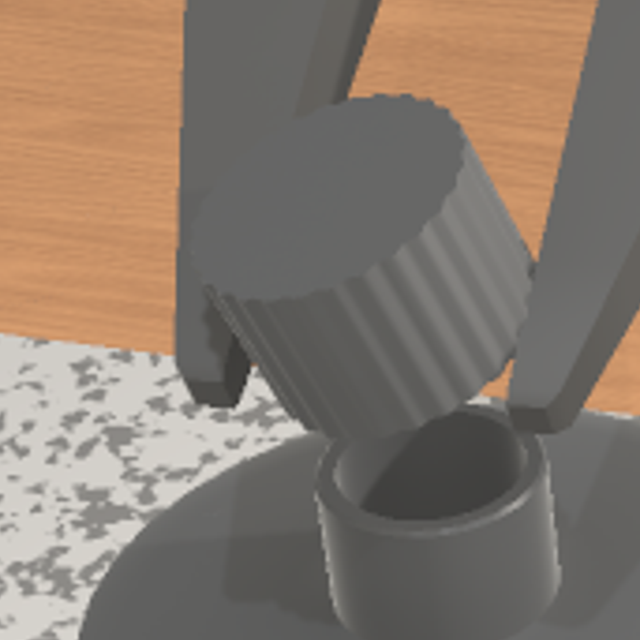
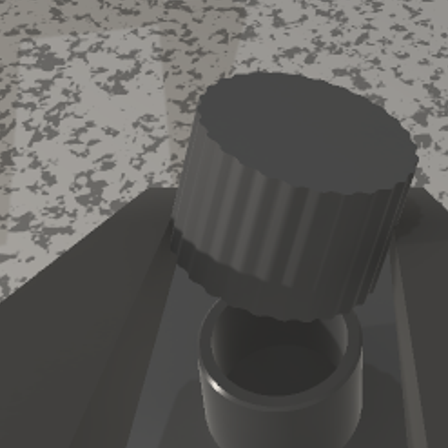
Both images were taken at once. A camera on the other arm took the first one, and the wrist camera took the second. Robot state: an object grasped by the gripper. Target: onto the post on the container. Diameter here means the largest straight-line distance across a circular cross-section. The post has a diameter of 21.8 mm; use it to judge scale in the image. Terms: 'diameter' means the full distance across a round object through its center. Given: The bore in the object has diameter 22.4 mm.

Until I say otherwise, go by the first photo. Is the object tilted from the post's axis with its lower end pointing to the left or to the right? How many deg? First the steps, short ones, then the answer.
Lower end at [409, 334]
10 mm back along its center line: [362, 255]
If it were straight, that would be at [396, 239]
The difference has a component of 36.1 px to the left
At about 11.36 px/mm, that's 36.1 / 11.36 = 3.2 mm
Its upper end leans asin(3.2 / 10) = 19° that way, so its lower end points to the right
Answer: 19° right

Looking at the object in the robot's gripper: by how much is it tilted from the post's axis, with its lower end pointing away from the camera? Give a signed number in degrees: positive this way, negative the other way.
6

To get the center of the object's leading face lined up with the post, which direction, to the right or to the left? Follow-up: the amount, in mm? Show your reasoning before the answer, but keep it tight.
Lower end at [409, 334], post at [430, 464]
Gap along the axis ≈ 15.5 mm
Pushed straight on, it lands at [427, 473]
Its miss has a component of 4.7 px to the left
Scale that way ≈ 10.78 px/mm
Offset = 4.7 / 10.78 = 0.4 mm
Answer: 0.4 mm right

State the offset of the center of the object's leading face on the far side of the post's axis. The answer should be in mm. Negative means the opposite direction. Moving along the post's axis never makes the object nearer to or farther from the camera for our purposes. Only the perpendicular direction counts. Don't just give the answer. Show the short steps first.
The first photo: lower end at [409, 334], post at [430, 464]
The second photo: lower end at [274, 248], post at [279, 336]
Let g be the gap along the axis, d the offset away from the first photo's camera, and s the offset to the right in the first photo
s ≈ -0.4 mm
In the first photo it looks 12.0 mm out along the axis: 0.82 g + 0.57 d = 12.0
In the second photo it looks 10.5 mm out along the axis: 0.61 g - 0.76 d - 0.21 s = 10.5
Solving: g = 15.5 mm, d = -1.3 mm
Answer: -1.3
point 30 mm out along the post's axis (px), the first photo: [395, 188]
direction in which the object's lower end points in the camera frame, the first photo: [0.32, 0.67, 0.67]
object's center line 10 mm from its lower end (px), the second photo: [294, 180]
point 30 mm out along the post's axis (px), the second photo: [269, 169]
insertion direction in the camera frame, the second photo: [0.01, 0.79, 0.61]
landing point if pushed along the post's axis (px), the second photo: [279, 328]
